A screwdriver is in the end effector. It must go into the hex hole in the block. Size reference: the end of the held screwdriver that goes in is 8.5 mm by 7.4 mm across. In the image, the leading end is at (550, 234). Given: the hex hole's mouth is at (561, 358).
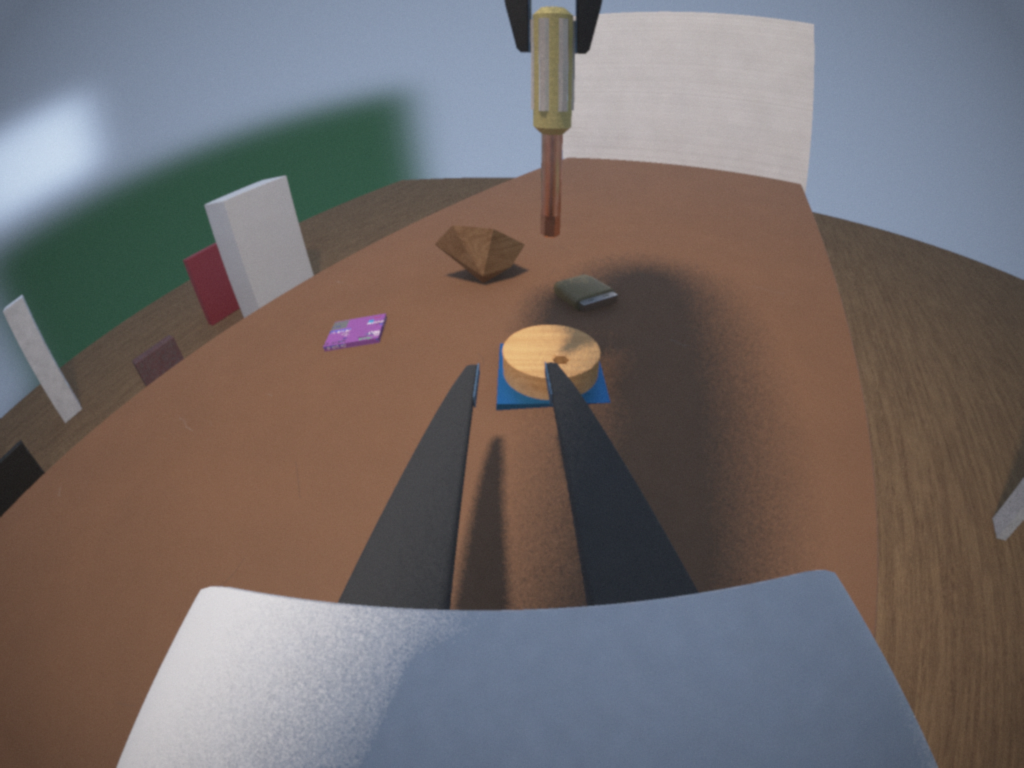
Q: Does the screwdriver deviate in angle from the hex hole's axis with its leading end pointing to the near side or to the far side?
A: Far side
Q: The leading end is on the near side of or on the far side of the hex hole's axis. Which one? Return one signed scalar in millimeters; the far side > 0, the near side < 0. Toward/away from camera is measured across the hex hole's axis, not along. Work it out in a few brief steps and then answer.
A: Leading end at (550, 234), hex hole at (561, 358)
Gap along the axis ≈ 73.9 mm
Pushed straight in, it lands at (547, 372)
Its miss has a component of 14.6 px to the near side
Scale that way ≈ 1.07 px/mm
Offset = 14.6 / 1.07 = 13.6 mm
Answer: -13.6
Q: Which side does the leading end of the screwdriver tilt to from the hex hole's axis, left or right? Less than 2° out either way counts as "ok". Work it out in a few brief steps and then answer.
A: Leading end at (550, 234)
50 mm back along its center line: (552, 121)
If it were straight, that would be at (551, 120)
The difference has a component of 1.4 px right
At about 2.53 px/mm, that's 1.4 / 2.53 = 0.6 mm
Its rear end leans asin(0.6 / 50) = 1° that way, so its leading end points left
Answer: ok
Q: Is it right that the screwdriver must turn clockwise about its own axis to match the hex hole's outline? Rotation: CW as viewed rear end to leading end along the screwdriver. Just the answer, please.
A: No
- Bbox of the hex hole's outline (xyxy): [552, 354, 569, 362]
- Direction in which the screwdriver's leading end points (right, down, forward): [0.02, 0.76, 0.65]
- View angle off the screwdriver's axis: 69°
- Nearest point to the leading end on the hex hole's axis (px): (566, 226)
